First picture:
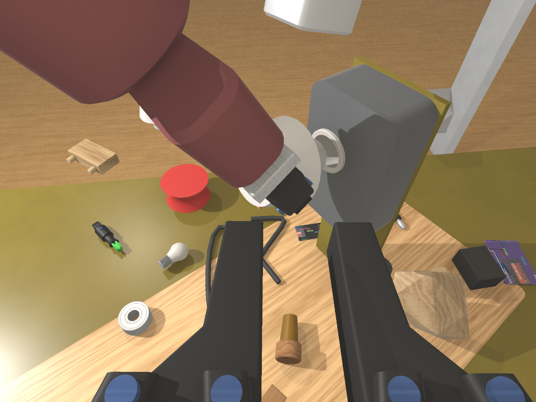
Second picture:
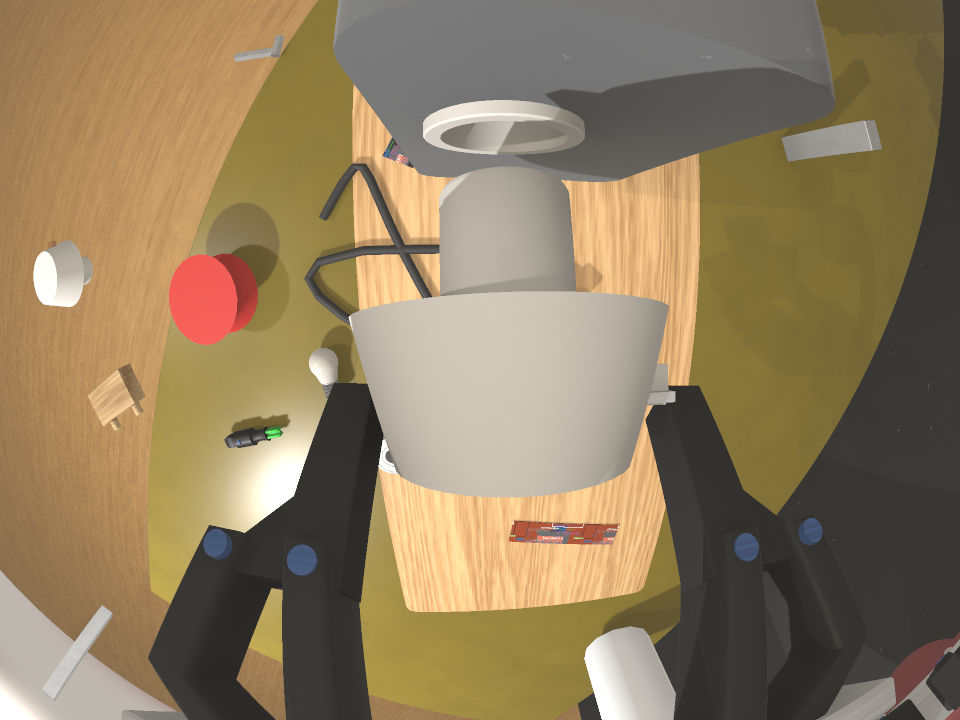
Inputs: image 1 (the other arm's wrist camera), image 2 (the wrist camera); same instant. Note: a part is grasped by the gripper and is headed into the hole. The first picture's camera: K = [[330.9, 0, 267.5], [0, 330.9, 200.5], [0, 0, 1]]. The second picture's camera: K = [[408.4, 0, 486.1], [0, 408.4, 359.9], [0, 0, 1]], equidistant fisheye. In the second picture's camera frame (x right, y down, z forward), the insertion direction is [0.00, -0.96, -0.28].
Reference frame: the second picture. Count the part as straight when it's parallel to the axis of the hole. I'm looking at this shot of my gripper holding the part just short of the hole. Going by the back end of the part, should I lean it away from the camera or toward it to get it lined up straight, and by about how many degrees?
Away from the camera, 16.1°

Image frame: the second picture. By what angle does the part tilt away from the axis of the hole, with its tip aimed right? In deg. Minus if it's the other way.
-2.6

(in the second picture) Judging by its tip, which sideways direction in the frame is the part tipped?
Left
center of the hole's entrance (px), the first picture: (325, 152)
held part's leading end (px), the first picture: (312, 156)
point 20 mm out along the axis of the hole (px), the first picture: (303, 163)
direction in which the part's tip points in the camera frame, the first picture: [0.77, -0.24, 0.59]
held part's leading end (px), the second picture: (504, 193)
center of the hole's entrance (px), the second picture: (503, 138)
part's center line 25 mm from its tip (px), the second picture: (509, 319)
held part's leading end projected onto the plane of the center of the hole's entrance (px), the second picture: (504, 136)
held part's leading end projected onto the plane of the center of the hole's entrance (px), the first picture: (325, 149)

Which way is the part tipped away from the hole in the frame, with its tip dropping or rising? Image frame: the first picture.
dropping

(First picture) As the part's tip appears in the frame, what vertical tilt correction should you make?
Tip tilted up
